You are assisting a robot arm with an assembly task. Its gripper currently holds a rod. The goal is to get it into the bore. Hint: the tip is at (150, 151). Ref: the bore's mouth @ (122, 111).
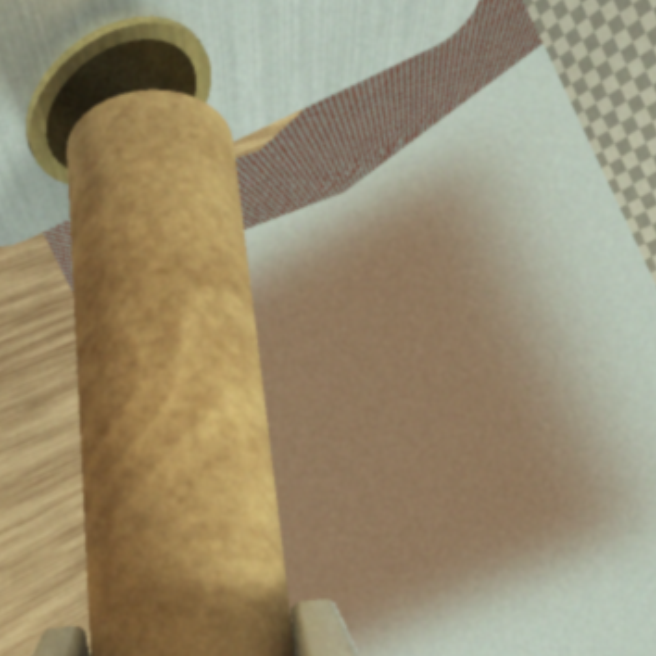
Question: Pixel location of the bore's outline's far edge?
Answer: (150, 156)
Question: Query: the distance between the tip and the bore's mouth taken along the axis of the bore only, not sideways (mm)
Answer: 8.3
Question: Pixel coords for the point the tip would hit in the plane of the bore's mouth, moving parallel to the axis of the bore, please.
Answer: (126, 113)
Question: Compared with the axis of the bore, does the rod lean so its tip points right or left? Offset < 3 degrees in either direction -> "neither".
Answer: right
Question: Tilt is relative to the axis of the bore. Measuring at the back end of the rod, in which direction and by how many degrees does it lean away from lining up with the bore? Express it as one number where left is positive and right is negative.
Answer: +21°
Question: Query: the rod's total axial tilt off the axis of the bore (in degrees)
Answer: 22
